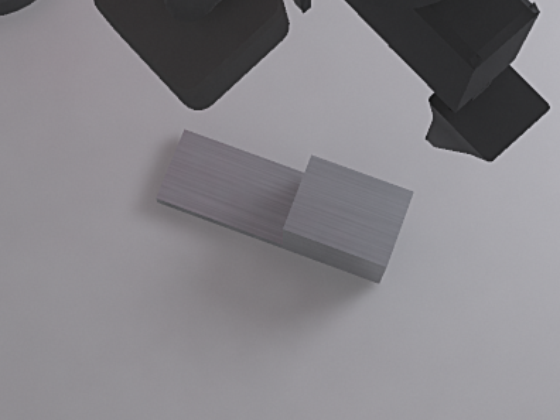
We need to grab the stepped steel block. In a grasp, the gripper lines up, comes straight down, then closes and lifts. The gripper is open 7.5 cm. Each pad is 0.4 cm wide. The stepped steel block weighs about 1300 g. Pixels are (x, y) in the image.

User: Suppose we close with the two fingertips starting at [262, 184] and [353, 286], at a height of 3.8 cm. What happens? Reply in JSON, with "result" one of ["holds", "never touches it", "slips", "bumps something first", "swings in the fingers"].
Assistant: {"result": "slips"}
